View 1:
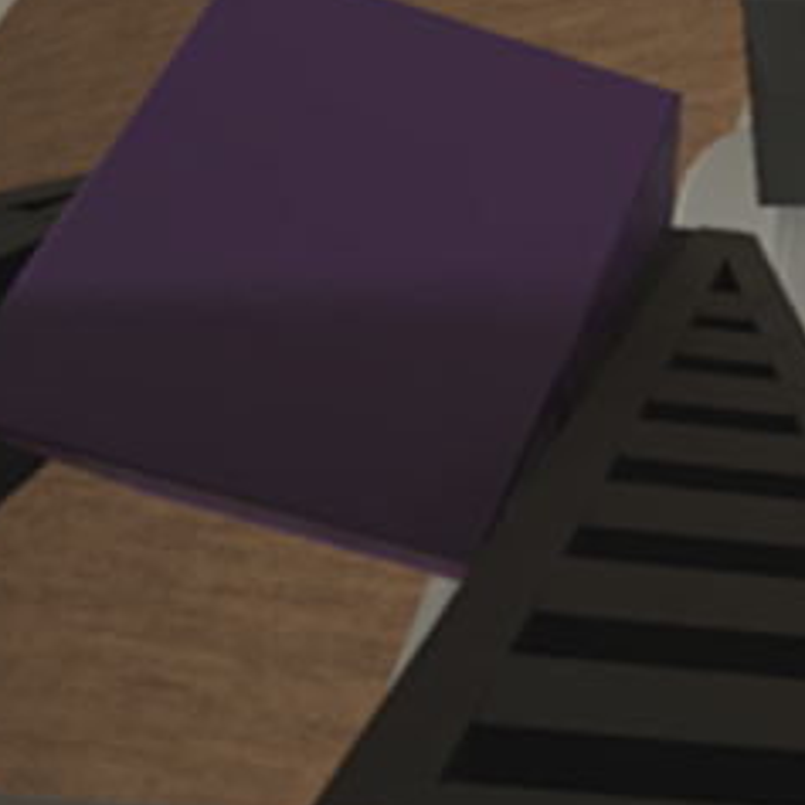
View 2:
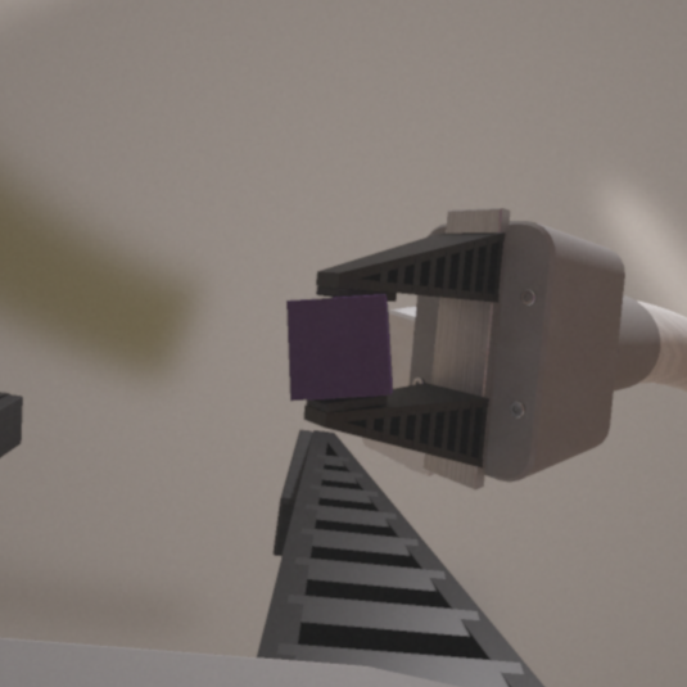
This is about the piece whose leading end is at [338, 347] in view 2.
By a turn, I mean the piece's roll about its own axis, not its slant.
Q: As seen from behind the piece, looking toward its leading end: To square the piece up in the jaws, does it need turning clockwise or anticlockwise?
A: anticlockwise

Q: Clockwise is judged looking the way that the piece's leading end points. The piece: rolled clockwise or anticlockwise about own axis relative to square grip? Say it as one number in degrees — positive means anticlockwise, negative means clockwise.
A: -9.0

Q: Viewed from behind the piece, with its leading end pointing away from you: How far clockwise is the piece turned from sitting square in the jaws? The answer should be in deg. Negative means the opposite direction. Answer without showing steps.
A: 9.0
